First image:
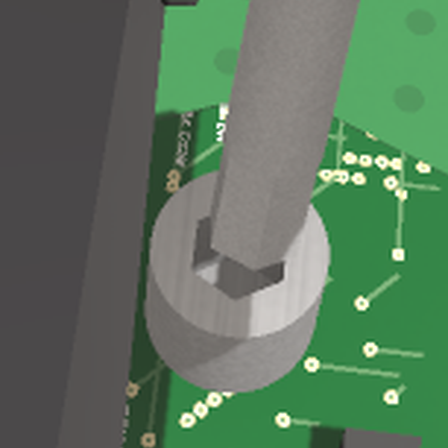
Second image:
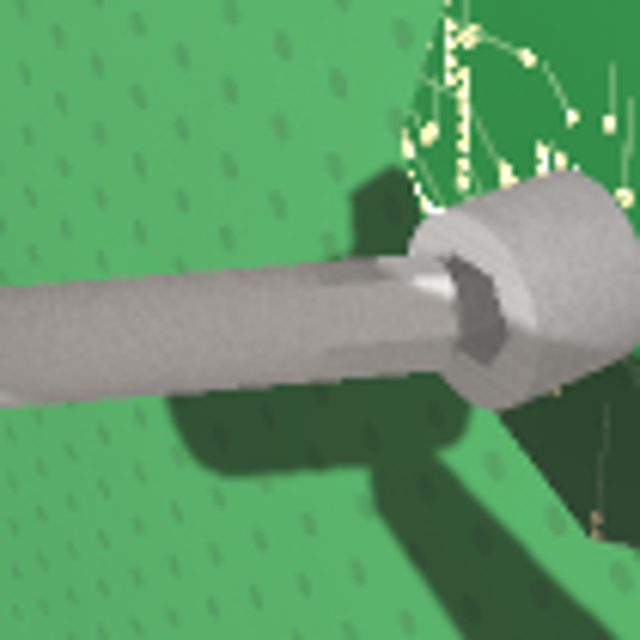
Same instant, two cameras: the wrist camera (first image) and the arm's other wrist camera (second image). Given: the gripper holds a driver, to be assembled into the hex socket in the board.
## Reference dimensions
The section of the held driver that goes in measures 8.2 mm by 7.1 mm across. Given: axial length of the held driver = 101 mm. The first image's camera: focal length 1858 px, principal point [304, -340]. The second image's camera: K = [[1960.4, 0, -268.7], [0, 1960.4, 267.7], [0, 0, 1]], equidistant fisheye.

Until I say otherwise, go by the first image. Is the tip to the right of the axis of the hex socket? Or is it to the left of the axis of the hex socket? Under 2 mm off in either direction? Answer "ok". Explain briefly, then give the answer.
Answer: Tip at [252, 238], hex socket at [240, 250]
Gap along the axis ≈ 2.3 mm
Pushed straight in, it lands at [250, 251]
Its miss has a component of 10.1 px to the right
Scale that way ≈ 12.11 px/mm
Offset = 10.1 / 12.11 = 0.8 mm
=> ok
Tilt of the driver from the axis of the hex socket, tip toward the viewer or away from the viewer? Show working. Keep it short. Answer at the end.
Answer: If it were straight, the driver would be seen about 27° from end-on
It's seen about 48° from end-on
Its tail end leans 48 - 27 = 21° away from the viewer, so its tip points toward the viewer
=> toward
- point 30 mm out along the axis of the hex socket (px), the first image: [271, 55]
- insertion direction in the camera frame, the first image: [-0.10, 0.69, 0.72]
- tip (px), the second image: [446, 310]
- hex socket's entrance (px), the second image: [470, 311]
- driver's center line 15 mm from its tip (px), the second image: [240, 328]
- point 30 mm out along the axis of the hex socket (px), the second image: [111, 450]
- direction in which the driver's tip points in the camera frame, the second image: [1.00, -0.08, -0.05]
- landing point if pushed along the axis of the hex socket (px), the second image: [470, 300]
